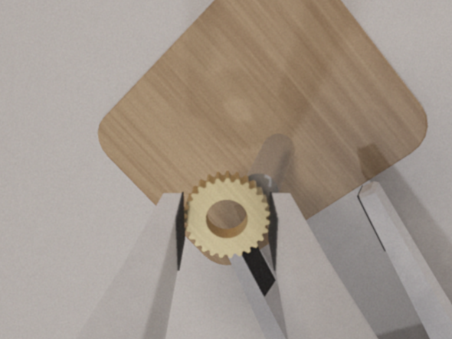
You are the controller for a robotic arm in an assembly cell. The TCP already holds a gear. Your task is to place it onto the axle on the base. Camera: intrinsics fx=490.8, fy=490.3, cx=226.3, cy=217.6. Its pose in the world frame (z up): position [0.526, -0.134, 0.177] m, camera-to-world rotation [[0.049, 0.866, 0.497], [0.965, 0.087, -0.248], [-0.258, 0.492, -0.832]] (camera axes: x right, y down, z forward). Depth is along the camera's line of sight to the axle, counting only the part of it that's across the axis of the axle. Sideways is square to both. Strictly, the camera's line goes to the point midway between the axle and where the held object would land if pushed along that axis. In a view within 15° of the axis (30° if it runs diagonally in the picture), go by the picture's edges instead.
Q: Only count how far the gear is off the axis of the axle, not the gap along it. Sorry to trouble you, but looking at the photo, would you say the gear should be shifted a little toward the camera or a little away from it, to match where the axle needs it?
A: toward
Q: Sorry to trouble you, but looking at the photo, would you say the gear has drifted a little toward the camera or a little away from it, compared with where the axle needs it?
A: away
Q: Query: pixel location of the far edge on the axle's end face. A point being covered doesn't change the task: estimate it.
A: [252, 205]
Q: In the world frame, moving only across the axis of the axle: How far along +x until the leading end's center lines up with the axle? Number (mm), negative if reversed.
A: -5.1
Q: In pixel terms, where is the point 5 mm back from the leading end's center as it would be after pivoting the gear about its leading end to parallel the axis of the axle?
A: [222, 218]
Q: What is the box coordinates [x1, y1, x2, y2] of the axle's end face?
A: [241, 173, 278, 207]
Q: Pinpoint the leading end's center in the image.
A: [226, 210]
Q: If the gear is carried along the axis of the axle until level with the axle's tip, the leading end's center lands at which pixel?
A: [231, 202]
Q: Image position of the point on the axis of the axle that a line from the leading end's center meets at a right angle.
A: [256, 198]
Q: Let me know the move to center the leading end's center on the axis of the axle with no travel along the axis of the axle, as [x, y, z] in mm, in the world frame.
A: [-5.1, 9.7, 0.0]
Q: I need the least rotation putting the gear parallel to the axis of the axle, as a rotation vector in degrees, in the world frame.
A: [15, 7, 0]
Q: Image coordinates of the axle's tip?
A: [259, 190]
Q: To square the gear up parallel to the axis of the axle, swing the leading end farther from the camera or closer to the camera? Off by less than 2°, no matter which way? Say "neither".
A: Closer
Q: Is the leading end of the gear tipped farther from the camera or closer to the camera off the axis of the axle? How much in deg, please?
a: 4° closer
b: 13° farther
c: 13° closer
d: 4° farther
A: b
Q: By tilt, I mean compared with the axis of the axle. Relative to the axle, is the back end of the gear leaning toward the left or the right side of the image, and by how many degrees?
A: Toward the right side, 11 degrees
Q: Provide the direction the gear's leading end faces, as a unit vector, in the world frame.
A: [0.12, -0.26, -0.96]
